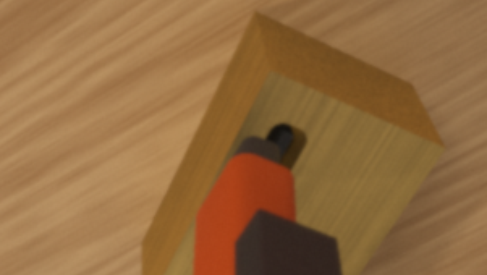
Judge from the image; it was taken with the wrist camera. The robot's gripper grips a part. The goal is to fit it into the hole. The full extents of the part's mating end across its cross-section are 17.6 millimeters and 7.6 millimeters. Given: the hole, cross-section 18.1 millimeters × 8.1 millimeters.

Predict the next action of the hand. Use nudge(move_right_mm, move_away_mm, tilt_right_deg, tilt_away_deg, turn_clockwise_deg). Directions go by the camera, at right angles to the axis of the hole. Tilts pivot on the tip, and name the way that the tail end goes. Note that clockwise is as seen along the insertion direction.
nudge(5.7, 4.9, 7, -9, 0)

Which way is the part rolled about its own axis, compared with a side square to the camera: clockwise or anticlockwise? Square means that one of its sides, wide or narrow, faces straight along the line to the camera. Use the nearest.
Clockwise

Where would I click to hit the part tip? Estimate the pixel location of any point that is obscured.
(244, 173)

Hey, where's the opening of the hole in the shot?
(272, 164)

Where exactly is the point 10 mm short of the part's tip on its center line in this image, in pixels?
(244, 208)

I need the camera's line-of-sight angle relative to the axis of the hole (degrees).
30

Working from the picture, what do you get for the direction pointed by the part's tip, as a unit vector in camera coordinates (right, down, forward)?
[0.02, -0.79, 0.62]

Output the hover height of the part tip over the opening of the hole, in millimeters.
9.3

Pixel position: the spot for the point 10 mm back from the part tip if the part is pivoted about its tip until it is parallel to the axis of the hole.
(249, 200)

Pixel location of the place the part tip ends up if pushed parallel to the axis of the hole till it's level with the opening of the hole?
(240, 149)
